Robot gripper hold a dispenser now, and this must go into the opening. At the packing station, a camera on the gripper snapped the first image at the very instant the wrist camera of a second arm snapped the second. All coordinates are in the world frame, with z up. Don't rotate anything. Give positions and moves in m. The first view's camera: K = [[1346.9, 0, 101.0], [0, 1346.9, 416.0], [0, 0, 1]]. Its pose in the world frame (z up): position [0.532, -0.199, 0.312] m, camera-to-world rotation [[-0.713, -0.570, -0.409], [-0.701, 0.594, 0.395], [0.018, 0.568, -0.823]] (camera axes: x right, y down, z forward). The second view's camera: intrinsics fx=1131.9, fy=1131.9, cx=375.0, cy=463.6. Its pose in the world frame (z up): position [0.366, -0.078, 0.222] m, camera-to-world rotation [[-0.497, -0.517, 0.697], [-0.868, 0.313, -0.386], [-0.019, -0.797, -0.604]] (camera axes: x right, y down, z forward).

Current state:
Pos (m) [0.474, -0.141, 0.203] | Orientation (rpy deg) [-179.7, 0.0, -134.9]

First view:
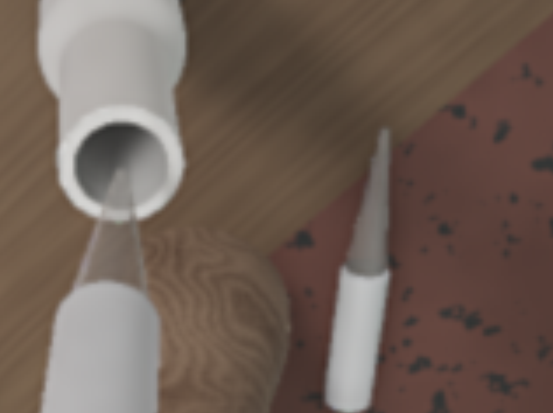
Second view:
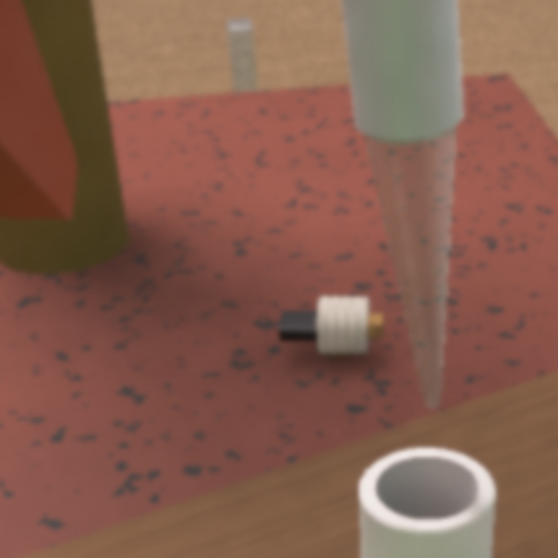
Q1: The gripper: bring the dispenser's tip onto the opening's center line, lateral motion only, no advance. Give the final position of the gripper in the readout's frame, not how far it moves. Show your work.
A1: Now at [0.474, -0.141, 0.203]
Move by [-0.003, 0.002, 0.000]
x: 0.474 - 0.003 = 0.471
y: -0.141 + 0.002 = -0.139
z: 0.203 + 0.000 = 0.203
Answer: [0.471, -0.139, 0.203]
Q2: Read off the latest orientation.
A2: [-179.7, 0.0, -134.9]
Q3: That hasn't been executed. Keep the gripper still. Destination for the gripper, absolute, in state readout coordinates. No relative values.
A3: [0.474, -0.141, 0.203]
